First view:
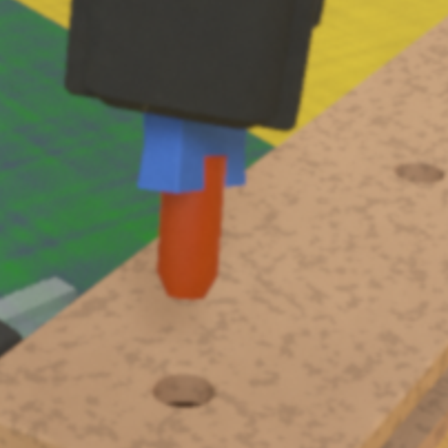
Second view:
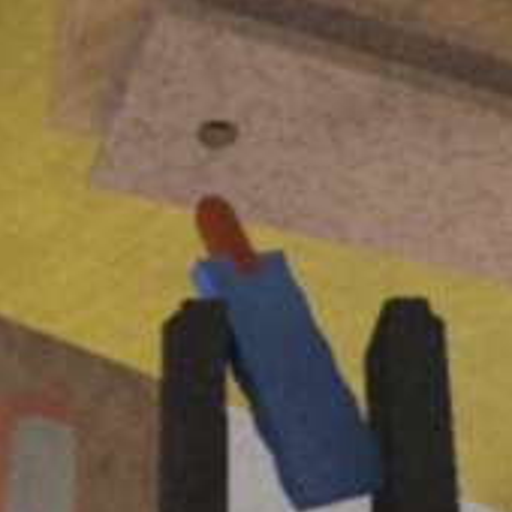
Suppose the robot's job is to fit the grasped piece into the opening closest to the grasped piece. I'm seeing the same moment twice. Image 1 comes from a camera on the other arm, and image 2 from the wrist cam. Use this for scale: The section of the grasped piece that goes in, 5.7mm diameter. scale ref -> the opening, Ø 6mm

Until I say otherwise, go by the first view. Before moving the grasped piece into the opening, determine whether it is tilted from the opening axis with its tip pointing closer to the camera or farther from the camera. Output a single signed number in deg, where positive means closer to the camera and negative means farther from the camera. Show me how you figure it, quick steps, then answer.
If it were straight, the grasped piece would be seen about 59° from end-on
It's seen about 80° from end-on
Its rear end leans 80 - 59 = 21° farther from the camera, so its tip points closer to the camera
Answer: 21

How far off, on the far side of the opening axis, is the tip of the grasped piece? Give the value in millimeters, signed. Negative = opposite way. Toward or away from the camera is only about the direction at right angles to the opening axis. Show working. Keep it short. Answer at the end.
The first view: tip at (185, 296), opening at (184, 388)
The second view: tip at (208, 203), opening at (218, 136)
Let g be the gap along the axis, d the offset away from the first view's camera, and s the offset to the right in the first view
s ≈ -0.1 mm
In the first view it looks 8.5 mm out along the axis: 0.82 g + 0.57 d = 8.5
In the second view it looks -1.4 mm across the axis (right is positive): 0.99 d + 0.16 s = -1.4
Solving: g = 11.3 mm, d = -1.4 mm
Answer: -1.4

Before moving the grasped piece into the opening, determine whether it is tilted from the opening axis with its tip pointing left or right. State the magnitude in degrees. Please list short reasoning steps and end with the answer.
Tip at (185, 296)
10 mm back along its center line: (193, 188)
If it were straight, that would be at (188, 200)
The difference has a component of 4.7 px right
At about 11.1 px/mm, that's 4.7 / 11.1 = 0.4 mm
Its rear end leans asin(0.4 / 10) = 2° that way, so its tip points left
Answer: Left, 2°

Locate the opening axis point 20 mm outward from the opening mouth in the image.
(188, 205)

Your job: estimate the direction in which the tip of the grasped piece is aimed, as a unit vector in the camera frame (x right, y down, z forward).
[-0.07, 0.98, 0.19]

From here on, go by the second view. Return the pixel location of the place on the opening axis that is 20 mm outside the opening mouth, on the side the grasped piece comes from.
(218, 259)

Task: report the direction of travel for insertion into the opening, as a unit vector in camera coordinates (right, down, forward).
[-0.01, -0.91, 0.41]

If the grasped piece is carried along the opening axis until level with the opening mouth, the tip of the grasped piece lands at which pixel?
(208, 136)

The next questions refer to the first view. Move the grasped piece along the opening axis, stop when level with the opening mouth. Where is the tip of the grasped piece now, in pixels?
(183, 396)

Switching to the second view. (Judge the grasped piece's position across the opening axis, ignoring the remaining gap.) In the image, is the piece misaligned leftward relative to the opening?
Yes

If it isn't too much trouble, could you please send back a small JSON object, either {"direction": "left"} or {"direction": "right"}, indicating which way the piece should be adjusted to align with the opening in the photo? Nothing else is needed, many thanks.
{"direction": "right"}
